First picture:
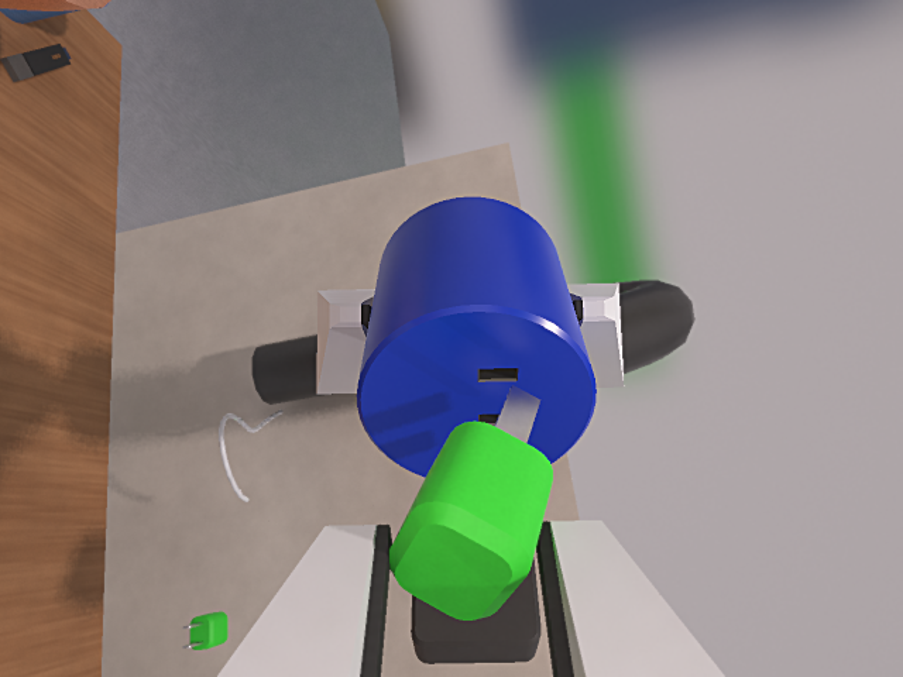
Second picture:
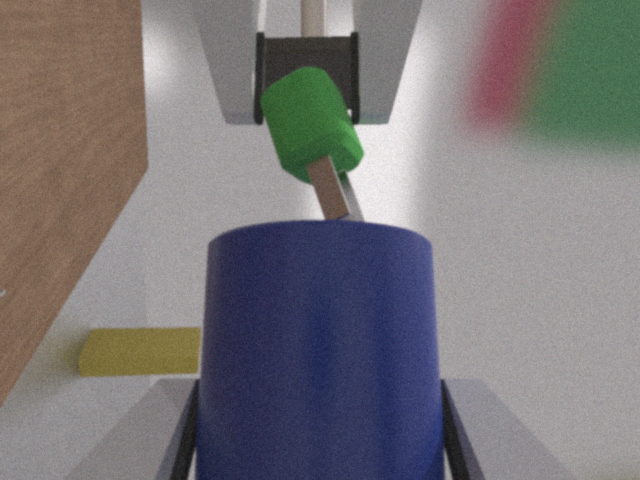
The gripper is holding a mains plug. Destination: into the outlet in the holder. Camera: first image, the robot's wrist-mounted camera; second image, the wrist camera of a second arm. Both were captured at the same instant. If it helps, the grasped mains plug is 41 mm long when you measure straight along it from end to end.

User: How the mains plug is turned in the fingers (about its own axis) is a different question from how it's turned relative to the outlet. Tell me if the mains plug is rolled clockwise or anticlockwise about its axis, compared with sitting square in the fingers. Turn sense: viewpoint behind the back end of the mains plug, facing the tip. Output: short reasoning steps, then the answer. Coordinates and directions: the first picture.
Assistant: Across its tip, its midline runs from (498, 407) to (525, 422)
Square in the fingers, that would run from (497, 412) to (527, 417)
So it's rolled about 24° clockwise
Answer: Clockwise
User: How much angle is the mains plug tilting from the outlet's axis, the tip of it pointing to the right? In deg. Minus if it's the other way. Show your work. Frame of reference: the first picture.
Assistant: Tip at (512, 415)
30 mm back along its center line: (470, 523)
If it were straight, that would be at (527, 539)
The difference has a component of 54.3 px to the left
At about 6.07 px/mm, that's 54.3 / 6.07 = 8.9 mm
Its back end leans asin(8.9 / 30) = 17° that way, so its tip points to the right
Answer: 17
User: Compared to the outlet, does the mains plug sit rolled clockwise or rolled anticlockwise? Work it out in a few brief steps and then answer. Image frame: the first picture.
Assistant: Across its tip, its midline runs from (498, 407) to (525, 422)
Matched to the outlet, that would run from (497, 412) to (527, 417)
So it's rolled about 23° clockwise
Answer: Clockwise
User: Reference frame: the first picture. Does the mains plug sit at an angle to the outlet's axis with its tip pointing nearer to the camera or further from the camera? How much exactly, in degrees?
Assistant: 7° further
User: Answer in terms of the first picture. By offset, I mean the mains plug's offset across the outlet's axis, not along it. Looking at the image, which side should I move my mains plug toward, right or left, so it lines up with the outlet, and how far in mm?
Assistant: Left, 2.6 mm
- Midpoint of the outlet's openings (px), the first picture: (497, 398)
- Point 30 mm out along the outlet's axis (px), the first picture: (508, 511)
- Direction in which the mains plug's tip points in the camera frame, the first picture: [0.31, -0.49, 0.81]
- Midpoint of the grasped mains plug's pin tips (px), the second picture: (347, 224)
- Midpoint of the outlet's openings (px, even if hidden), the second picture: (338, 249)
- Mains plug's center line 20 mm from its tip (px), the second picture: (323, 157)
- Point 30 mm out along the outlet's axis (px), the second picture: (337, 136)
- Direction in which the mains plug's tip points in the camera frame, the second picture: [0.31, 0.91, -0.29]
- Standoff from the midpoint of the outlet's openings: 6.6 mm
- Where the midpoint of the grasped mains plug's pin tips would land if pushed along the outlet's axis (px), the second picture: (348, 250)
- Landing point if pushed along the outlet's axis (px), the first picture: (509, 393)
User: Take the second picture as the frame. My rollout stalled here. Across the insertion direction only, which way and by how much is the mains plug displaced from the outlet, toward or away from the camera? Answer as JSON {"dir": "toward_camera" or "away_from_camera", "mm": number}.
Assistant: {"dir": "away_from_camera", "mm": 1.3}
